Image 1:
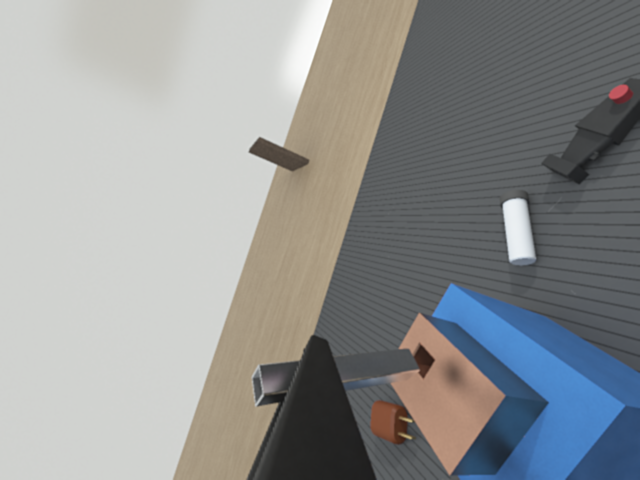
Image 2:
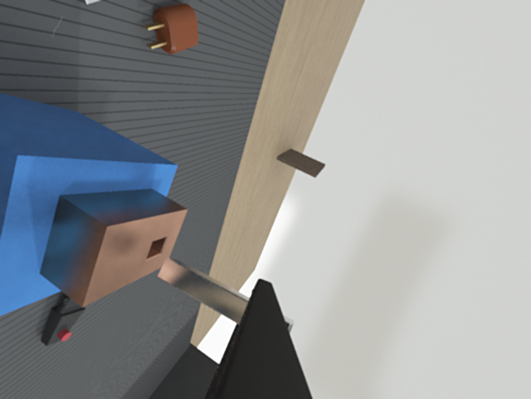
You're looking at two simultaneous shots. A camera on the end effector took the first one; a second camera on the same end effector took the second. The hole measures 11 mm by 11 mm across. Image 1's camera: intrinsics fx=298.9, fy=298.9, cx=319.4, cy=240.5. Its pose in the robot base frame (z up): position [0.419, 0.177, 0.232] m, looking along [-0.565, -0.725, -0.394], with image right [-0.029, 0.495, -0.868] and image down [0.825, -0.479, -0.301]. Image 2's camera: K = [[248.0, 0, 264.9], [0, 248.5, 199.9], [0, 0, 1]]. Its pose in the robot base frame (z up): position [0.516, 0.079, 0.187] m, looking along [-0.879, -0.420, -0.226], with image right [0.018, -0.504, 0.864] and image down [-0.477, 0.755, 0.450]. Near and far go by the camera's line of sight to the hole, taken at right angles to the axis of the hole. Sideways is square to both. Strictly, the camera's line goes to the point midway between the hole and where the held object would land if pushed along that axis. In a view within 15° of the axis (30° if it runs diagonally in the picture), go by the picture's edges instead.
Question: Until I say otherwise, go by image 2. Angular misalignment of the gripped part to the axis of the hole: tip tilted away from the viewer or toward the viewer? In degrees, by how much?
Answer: 13° away
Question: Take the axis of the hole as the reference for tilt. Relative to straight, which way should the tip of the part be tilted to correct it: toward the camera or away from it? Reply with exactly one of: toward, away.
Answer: toward
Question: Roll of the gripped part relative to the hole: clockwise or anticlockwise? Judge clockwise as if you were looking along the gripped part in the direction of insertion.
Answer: Clockwise
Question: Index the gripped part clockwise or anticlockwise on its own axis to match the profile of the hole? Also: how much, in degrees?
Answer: 23° anticlockwise
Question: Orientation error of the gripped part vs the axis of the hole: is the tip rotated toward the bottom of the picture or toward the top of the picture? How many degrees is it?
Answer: 4° down
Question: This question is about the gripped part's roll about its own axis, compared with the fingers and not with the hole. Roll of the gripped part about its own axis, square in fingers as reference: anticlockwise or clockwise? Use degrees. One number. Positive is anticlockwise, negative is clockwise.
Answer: -22
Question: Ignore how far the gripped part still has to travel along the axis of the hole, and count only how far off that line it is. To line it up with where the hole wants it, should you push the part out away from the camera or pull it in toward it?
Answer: Push out
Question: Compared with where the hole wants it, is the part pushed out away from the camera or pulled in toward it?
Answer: Pulled in
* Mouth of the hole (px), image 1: [420, 361]
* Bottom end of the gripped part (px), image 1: [407, 364]
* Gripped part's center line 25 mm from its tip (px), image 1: [360, 370]
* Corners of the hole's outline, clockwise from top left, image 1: [419, 343], [433, 359], [422, 379], [408, 362]
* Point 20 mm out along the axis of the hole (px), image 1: [387, 354]
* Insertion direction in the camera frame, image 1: [0.87, 0.30, 0.39]
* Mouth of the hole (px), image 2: [157, 248]
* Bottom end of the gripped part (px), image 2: [168, 268]
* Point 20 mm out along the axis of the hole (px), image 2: [186, 267]
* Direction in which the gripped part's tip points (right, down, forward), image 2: [-0.87, -0.29, 0.39]
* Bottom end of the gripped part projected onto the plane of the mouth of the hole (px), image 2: [147, 254]
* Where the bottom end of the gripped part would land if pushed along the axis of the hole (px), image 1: [430, 368]
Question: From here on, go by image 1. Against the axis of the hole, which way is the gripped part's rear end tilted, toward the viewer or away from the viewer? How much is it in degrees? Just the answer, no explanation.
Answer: 1° toward
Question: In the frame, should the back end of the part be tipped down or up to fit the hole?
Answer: up
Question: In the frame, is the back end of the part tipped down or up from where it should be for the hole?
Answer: down
